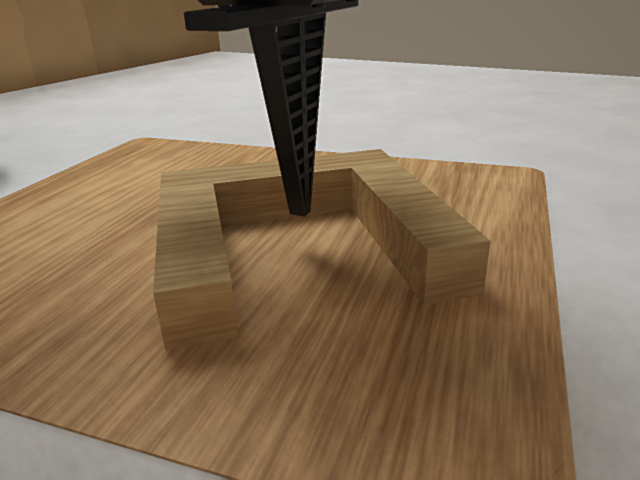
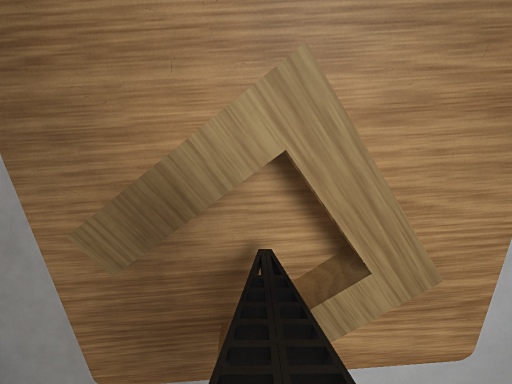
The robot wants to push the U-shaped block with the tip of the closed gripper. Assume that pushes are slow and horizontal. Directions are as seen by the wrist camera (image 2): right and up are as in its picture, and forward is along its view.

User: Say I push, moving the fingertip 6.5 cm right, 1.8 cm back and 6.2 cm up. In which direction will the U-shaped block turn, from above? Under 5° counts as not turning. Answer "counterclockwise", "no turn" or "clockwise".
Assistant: no turn
